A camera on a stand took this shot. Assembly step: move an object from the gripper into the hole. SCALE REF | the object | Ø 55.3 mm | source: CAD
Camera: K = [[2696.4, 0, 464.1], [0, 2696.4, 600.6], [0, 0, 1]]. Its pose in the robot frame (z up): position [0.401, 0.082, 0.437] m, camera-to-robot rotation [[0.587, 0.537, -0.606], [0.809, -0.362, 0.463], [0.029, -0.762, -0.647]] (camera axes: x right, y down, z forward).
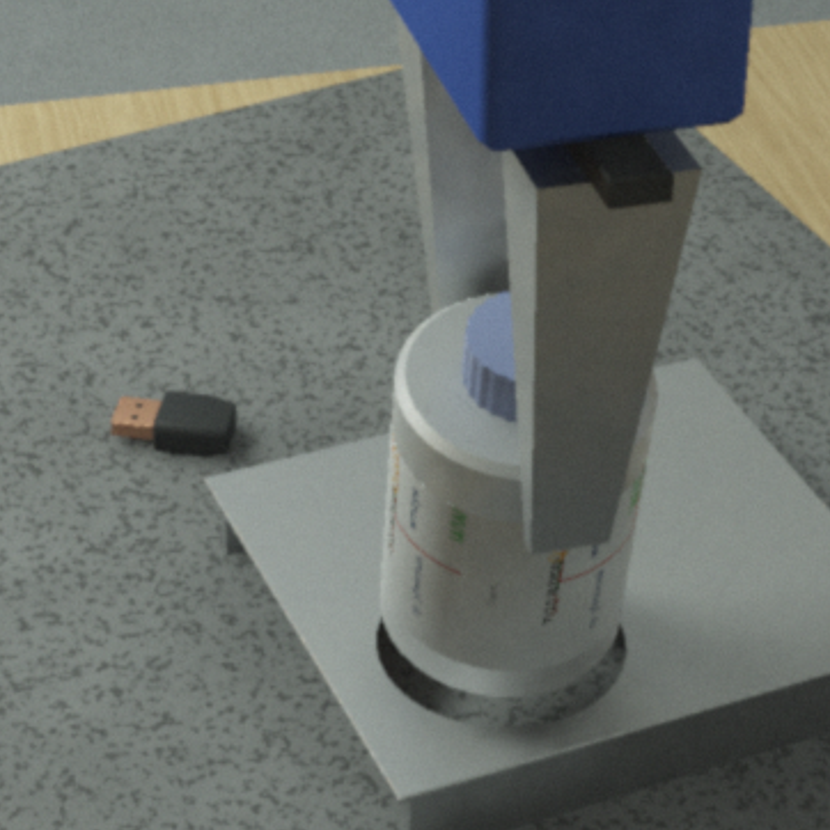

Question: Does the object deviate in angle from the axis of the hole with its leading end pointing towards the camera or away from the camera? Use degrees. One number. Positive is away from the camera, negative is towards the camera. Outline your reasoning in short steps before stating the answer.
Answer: If it were straight, the object would be seen about 50° from end-on
It's seen about 40° from end-on
Its back end leans 50 - 40 = 10° towards the camera, so its leading end points away from the camera
So: 10
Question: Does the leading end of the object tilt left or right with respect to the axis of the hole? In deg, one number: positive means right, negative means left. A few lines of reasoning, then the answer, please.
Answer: Leading end at [499, 608]
50 mm back along its center line: [517, 459]
If it were straight, that would be at [508, 433]
The difference has a component of 10.3 px right
At about 4.61 px/mm, that's 10.3 / 4.61 = 2.2 mm
Its back end leans asin(2.2 / 50) = 3° that way, so its leading end points left
So: -3
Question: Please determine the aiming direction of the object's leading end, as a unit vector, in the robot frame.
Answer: [-0.15, 0.06, -0.99]
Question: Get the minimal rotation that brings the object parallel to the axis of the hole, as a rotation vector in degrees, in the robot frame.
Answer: [-4, -9, 0]
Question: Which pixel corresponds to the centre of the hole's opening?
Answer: [501, 642]
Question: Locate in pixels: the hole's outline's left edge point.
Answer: [376, 635]
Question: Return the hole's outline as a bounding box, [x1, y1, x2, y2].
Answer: [375, 562, 626, 727]
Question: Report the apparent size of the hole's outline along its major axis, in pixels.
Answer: 250
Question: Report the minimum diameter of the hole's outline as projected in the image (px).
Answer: 164
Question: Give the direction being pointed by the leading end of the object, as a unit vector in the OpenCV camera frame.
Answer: [-0.07, 0.65, 0.76]
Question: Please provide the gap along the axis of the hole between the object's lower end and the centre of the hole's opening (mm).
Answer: 11.8
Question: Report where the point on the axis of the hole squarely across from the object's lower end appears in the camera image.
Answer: [503, 603]
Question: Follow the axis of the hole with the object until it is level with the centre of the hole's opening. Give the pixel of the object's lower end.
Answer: [497, 646]
